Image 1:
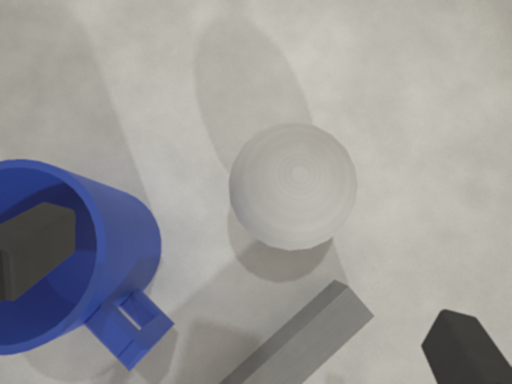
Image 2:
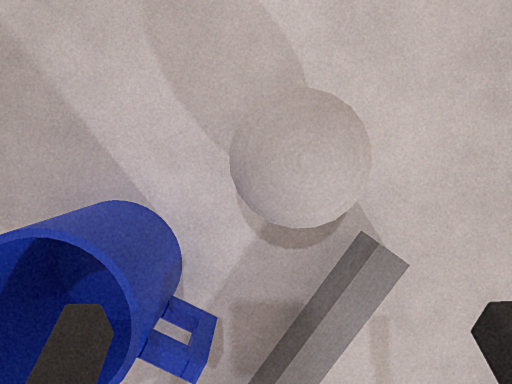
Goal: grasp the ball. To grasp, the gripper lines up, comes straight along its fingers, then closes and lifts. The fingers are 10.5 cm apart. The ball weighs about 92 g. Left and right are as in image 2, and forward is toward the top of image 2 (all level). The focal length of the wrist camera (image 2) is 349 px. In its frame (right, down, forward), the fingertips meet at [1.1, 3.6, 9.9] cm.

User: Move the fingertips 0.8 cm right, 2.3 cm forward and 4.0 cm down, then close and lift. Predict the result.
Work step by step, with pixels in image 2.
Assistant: Open fingertips: [169, 214] and [437, 213]
Their height above the table: 6.7 cm
Way in: clear.
Between the pads: nothing. They close 0.6 cm short of it.
Answer: The fingers miss it, and close on air.
